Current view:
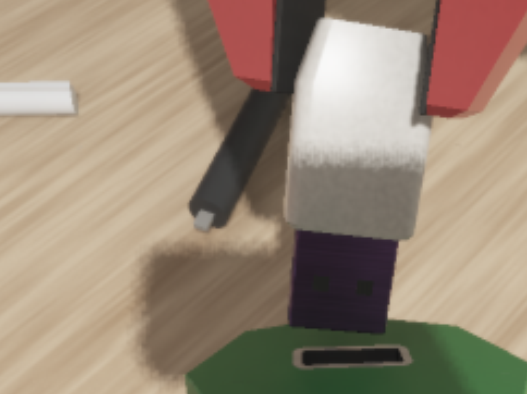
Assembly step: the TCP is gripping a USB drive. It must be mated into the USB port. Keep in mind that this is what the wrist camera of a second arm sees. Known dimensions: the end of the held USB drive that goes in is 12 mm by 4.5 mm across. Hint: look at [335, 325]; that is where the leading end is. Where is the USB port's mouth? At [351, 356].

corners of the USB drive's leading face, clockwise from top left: [286, 315], [379, 323], [385, 335], [288, 327]
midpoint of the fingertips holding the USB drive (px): [362, 104]
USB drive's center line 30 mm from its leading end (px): [368, 55]
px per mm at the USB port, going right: 8.0
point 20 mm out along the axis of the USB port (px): [351, 188]
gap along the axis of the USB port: 3.3 mm
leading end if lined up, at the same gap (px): [351, 331]
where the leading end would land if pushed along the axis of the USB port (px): [335, 350]
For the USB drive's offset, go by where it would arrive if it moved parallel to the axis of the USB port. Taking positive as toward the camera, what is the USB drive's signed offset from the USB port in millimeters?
-2.3 mm
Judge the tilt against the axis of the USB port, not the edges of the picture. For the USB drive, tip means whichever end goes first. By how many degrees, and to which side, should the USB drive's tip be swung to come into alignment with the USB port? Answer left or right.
7 degrees, right
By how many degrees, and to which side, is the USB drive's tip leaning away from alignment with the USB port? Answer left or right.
7 degrees, left
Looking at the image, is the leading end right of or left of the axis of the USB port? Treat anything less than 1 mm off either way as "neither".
left
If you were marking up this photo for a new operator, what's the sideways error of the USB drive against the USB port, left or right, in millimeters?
Left, 2.0 mm
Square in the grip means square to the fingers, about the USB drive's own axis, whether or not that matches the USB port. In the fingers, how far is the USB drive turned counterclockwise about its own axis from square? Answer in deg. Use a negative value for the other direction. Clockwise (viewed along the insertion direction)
23
